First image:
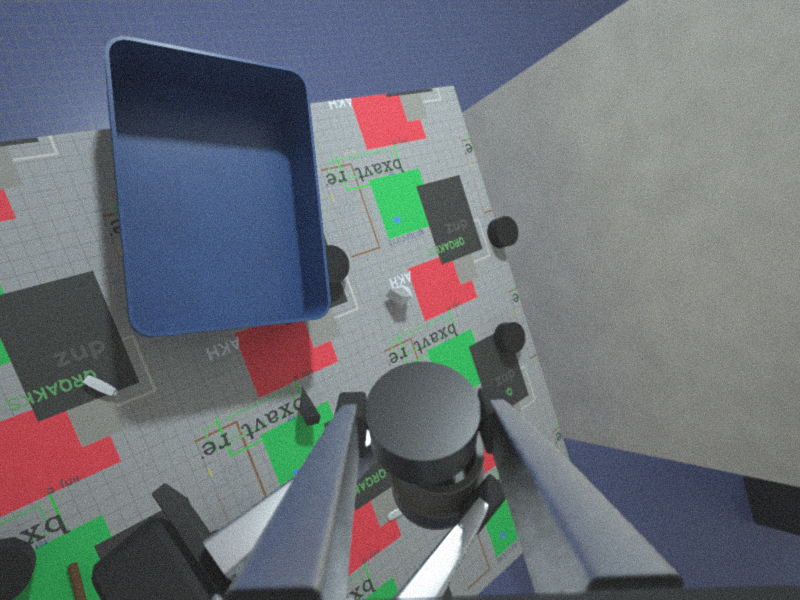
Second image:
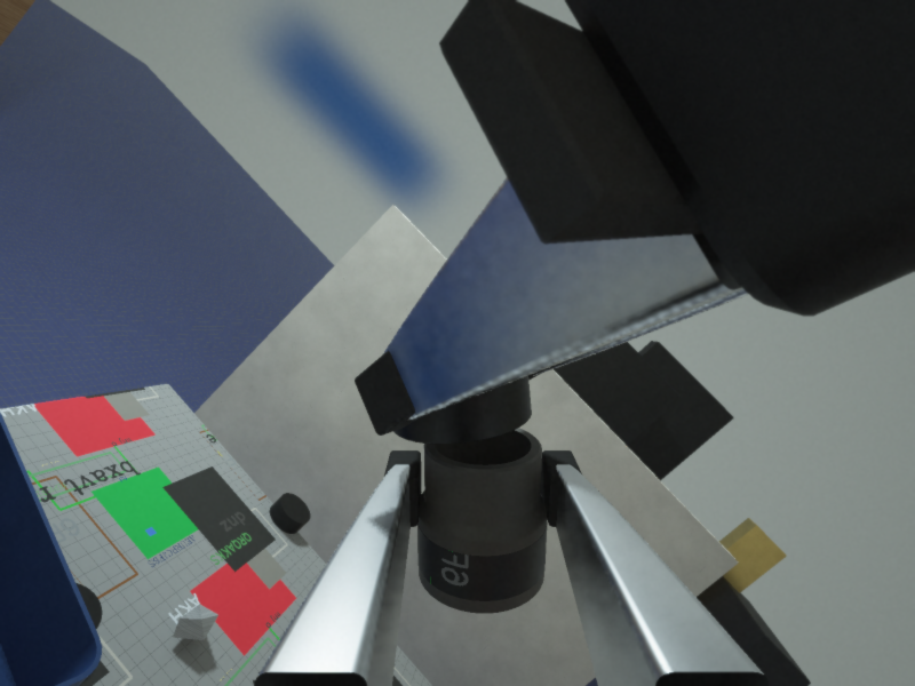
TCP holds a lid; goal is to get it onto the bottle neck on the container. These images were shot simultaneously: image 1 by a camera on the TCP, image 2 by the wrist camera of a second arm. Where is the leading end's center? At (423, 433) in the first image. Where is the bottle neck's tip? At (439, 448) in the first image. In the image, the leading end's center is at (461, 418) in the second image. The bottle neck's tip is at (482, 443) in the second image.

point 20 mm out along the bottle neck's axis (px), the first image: (442, 425)
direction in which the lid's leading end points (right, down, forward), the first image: [0.05, 0.72, 0.70]
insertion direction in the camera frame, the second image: [0.00, 0.97, 0.24]
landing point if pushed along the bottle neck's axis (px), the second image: (461, 447)
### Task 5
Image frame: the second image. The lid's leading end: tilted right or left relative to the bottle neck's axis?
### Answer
right
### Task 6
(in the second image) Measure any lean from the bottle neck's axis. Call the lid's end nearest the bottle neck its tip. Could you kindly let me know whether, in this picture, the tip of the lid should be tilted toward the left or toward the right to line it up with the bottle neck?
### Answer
The tip should be tilted toward the left.
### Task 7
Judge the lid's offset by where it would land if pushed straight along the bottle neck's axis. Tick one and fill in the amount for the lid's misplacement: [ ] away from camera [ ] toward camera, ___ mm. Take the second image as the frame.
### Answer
Toward camera, 3.0 mm
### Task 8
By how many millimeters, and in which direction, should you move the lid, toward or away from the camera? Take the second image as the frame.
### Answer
3.0 mm away from the camera
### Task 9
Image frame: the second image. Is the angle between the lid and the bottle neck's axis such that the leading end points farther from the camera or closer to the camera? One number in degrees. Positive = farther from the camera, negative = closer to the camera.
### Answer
-3
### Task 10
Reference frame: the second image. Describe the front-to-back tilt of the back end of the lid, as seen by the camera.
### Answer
Leaning away from the camera
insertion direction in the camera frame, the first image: [0.02, 0.63, 0.78]
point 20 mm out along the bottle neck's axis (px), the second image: (483, 376)
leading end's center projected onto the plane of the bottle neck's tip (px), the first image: (422, 442)
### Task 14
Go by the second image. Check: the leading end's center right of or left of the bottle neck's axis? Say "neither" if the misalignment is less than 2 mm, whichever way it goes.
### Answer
left
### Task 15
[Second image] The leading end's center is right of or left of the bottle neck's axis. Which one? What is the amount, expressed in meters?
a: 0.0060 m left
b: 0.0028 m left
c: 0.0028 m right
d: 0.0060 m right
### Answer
a
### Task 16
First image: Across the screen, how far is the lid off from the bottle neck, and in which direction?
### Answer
6.6 mm to the left
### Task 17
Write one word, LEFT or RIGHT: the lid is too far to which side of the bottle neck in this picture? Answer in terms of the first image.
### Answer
LEFT
